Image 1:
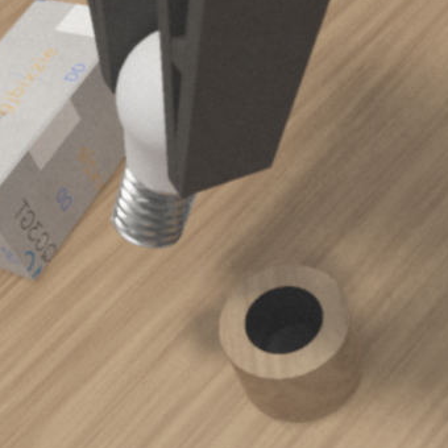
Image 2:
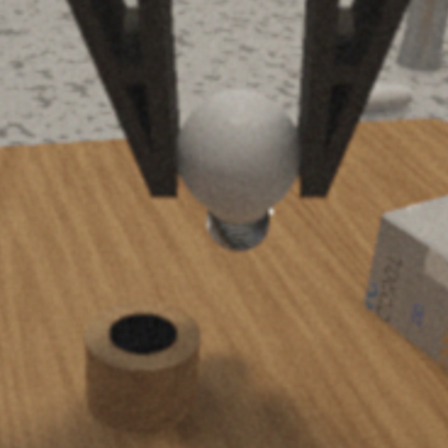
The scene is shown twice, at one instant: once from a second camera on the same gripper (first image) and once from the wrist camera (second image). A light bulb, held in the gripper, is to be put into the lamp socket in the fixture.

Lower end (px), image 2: [238, 225]
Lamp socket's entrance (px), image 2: [143, 333]
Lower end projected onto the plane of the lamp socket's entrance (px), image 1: [178, 287]
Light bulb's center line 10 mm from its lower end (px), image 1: [162, 177]
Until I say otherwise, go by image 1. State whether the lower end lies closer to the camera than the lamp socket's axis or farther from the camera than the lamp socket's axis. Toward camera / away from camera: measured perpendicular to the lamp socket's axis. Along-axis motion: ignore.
Farther
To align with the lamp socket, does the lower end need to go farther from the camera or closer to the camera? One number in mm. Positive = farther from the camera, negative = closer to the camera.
-15.0
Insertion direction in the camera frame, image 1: [0.28, 0.61, 0.74]
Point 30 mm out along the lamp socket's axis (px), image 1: [239, 204]
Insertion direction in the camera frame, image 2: [-0.09, 0.85, 0.53]
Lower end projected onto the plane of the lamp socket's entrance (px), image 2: [231, 302]
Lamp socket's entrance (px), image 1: [283, 319]
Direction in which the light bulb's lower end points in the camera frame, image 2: [-0.01, 0.43, 0.90]
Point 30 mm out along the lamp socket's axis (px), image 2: [146, 190]
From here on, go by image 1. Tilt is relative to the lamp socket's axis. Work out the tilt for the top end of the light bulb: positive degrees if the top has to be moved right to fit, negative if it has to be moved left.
-32.9°
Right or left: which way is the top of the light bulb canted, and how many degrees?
Right, 32.9 degrees
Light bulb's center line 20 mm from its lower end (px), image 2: [238, 170]
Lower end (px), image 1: [146, 225]
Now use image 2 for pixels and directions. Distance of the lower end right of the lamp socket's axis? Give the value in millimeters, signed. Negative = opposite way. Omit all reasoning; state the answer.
16.8
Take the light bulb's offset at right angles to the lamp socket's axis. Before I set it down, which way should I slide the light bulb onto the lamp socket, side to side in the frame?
Left
